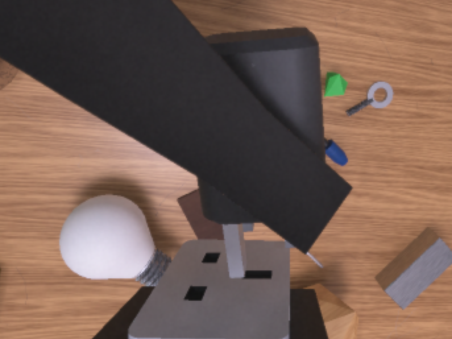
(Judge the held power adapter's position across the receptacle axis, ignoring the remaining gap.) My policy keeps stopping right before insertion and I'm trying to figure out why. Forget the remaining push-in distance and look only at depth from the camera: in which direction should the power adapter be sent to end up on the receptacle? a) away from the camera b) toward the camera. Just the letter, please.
a

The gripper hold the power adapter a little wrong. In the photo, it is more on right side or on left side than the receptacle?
Right side

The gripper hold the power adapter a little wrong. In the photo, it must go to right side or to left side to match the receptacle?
Left side

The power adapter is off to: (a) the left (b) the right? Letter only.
b

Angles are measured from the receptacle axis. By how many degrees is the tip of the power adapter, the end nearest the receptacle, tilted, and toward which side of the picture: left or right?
5.8° to the right

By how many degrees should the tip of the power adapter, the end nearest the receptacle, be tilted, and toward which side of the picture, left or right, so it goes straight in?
5.8° to the left

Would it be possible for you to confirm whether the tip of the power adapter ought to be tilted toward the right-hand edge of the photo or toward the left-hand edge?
It ought to be tilted toward the left-hand edge.

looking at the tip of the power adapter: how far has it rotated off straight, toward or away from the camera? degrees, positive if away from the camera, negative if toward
+10.4°

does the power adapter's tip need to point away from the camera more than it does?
no

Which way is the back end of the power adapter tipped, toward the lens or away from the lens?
Toward the lens
